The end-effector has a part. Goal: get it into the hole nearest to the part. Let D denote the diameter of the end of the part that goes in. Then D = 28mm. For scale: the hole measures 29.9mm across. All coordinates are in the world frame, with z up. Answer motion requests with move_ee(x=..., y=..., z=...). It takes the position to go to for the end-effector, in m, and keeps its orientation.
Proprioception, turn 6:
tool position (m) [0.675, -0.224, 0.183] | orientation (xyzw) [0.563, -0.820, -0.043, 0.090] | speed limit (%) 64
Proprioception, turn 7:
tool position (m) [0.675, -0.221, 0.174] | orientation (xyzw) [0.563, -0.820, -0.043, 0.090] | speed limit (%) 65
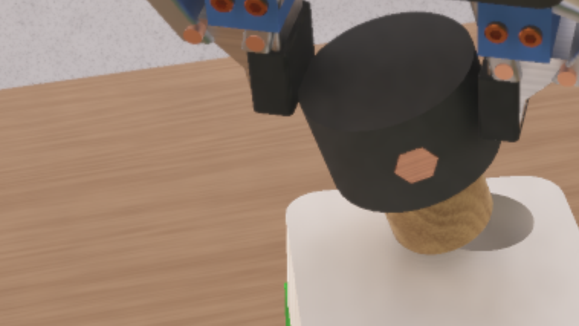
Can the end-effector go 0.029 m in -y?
move_ee(x=0.675, y=-0.250, z=0.174)
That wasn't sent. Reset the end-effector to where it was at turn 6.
move_ee(x=0.675, y=-0.224, z=0.183)
